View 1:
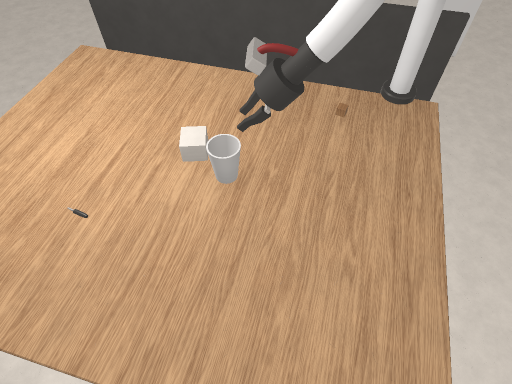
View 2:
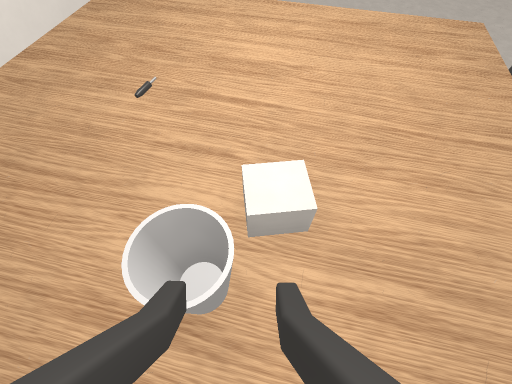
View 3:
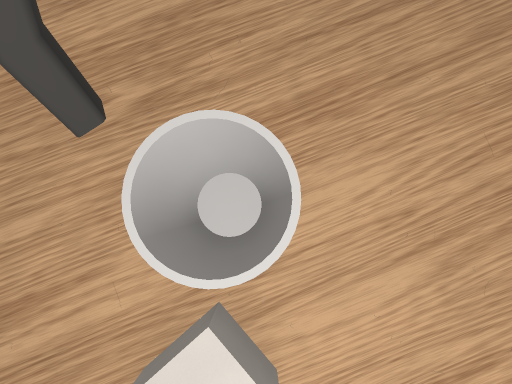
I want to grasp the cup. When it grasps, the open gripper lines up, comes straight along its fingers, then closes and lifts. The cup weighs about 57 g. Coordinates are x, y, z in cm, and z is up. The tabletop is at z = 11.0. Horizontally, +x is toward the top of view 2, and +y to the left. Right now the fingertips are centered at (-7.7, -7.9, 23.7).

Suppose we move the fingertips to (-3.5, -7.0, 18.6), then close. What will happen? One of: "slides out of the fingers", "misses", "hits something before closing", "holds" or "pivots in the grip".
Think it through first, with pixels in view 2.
Open fingertips: (197, 248) and (254, 249)
Their height above the table: 7.6 cm
Way in: clear.
The fingers overlap it by 2.6 cm from their tips.
Width at the pads: 0.6 cm
Once gripped, the pads press on it about 10° from head-on.
Weight: about 57 g
Center of mass: (193, 272)
The pads can hold that.
Answer: holds

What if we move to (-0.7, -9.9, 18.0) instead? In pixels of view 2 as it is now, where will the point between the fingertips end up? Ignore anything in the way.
(267, 217)

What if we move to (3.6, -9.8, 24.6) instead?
(268, 112)
